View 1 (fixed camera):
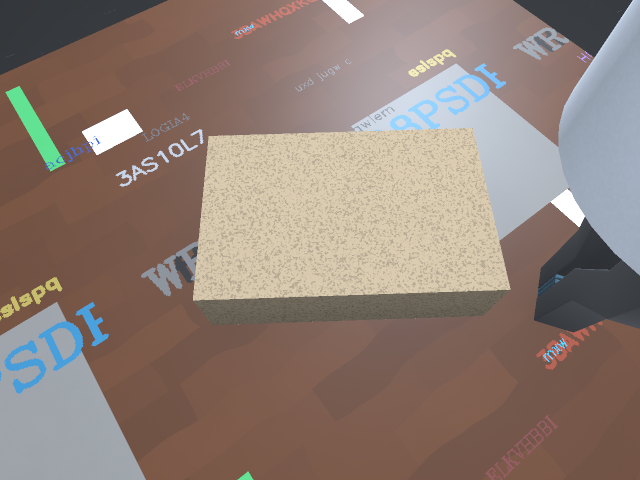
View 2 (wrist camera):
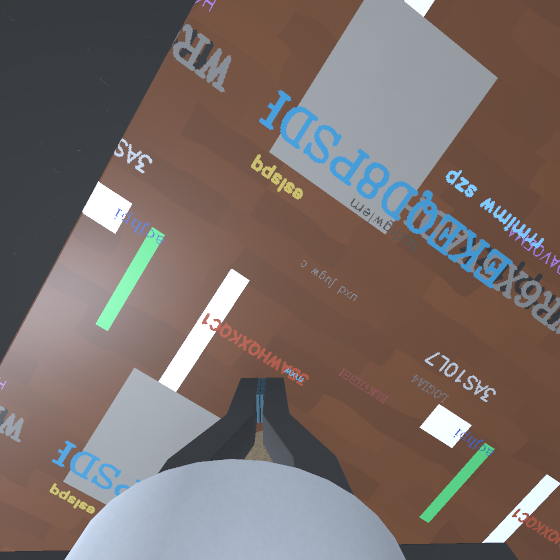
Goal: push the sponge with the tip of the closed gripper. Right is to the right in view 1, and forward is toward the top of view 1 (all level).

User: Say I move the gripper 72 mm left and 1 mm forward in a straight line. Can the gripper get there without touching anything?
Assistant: No
